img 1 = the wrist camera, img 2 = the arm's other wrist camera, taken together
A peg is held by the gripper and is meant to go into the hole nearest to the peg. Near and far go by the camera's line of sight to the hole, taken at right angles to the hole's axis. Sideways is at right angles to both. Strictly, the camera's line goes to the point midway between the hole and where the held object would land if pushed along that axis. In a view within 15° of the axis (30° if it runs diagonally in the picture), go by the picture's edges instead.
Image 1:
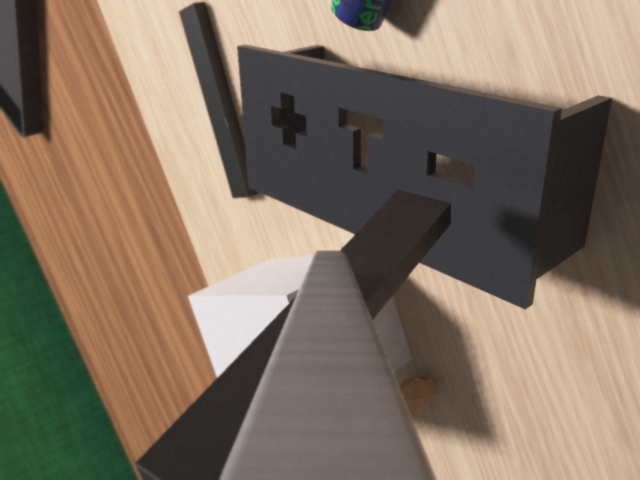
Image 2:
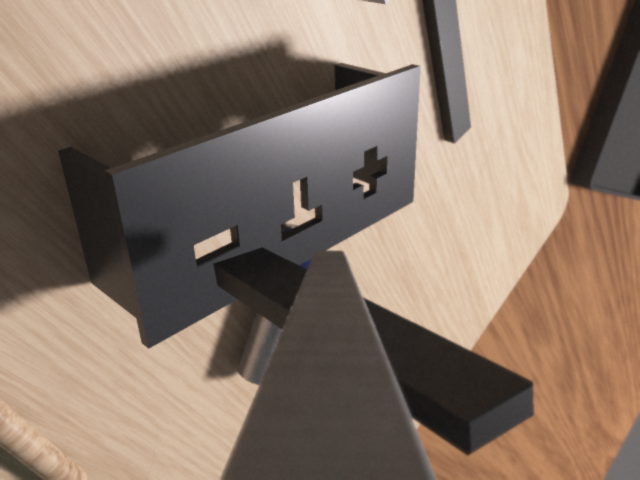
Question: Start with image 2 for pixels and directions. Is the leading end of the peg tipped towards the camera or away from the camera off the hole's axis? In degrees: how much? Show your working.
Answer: If it were straight, the peg would be seen about 47° from end-on
It's seen about 30° from end-on
Its tail end leans 47 - 30 = 17° towards the camera, so its leading end points away from the camera
So: 17° away

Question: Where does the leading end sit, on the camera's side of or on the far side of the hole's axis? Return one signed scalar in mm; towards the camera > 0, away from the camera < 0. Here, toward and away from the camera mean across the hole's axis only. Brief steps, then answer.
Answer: Image 2: leading end at (239, 265), hole at (217, 246)
Image 1: leading end at (425, 205), hole at (450, 170)
Let g be the gap along the axis, d the offset away from image 2's camera, and s the offset downward in image 2
s ≈ 1.3 mm
In image 2 it looks 5.9 mm out along the axis: 0.7 g + 0.72 d = 5.9
In image 1 it looks 4.3 mm across the axis (down is positive): -0.99 d - 0.16 s = 4.3
Solving: g = 13.1 mm, d = -4.6 mm
So: 4.6

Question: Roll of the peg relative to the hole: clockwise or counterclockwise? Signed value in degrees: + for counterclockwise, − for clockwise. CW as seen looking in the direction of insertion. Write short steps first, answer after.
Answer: Across its leading end, its midline runs from (214, 274) to (263, 257)
Matched to the hole, that would run from (214, 275) to (263, 256)
So it's rolled about 2° clockwise
So: -2
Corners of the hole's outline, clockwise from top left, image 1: (428, 152), (474, 165), (472, 190), (427, 175)
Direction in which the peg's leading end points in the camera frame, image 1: [0.57, -0.56, 0.60]
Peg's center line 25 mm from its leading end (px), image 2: (302, 302)
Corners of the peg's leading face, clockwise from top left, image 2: (212, 263), (261, 246), (265, 268), (216, 285)
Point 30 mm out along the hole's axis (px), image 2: (310, 299)
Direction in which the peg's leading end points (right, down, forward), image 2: [-0.54, -0.22, 0.81]
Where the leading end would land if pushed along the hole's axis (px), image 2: (201, 243)
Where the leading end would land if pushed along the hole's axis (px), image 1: (465, 186)

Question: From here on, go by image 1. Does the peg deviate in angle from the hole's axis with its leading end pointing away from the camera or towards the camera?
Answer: Away

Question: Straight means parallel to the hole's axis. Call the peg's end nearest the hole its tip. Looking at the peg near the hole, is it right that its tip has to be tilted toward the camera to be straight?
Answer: Yes
